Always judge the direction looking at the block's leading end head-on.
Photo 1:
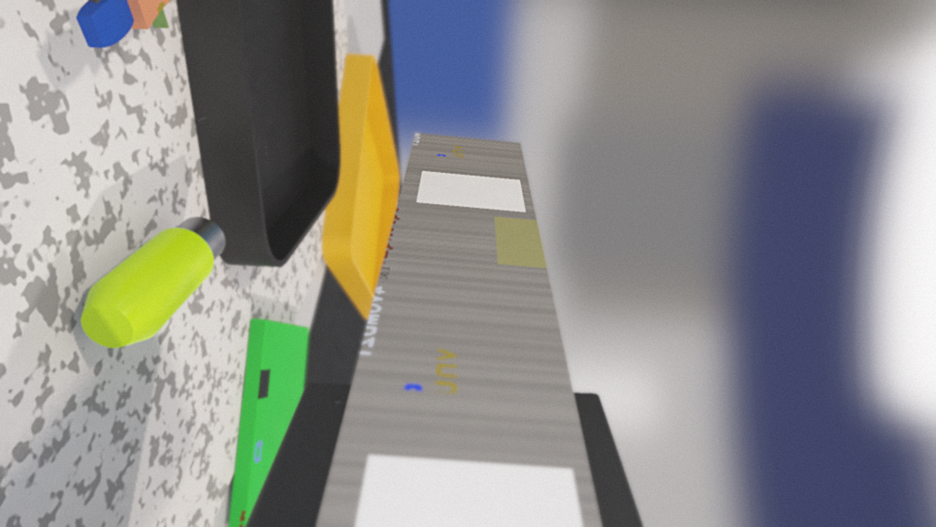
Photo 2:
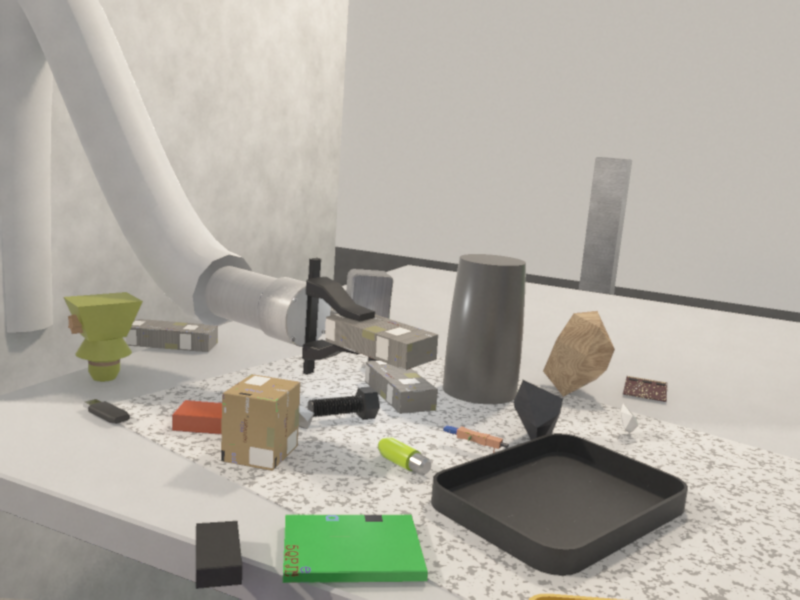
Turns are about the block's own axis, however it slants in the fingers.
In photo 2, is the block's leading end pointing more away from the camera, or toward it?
toward
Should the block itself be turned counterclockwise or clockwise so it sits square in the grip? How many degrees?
clockwise, 3°
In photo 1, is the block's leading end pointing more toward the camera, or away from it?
away
